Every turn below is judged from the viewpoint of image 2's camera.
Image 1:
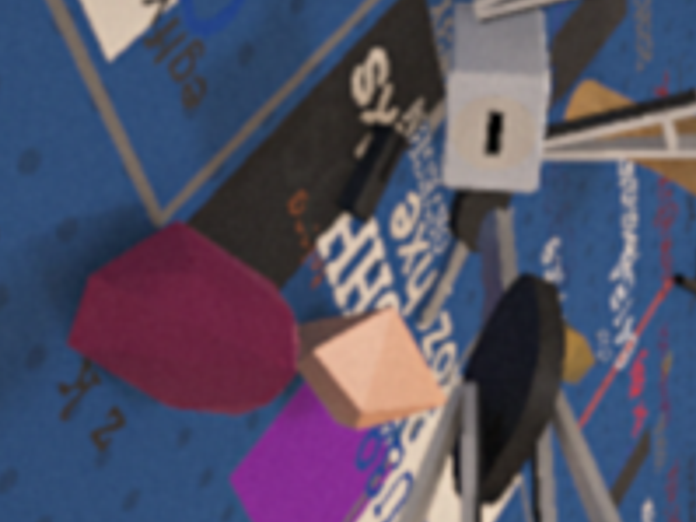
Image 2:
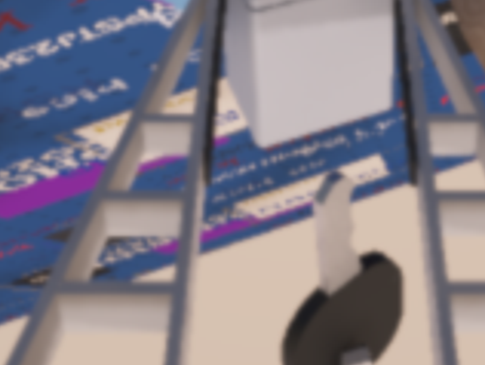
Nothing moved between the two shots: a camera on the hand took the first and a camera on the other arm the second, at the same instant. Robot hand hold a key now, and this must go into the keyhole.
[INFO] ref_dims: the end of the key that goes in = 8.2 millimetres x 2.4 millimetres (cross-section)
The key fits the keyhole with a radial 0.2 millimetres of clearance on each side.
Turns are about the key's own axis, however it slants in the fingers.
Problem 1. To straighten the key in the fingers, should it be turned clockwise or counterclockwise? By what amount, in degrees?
clockwise, 25°
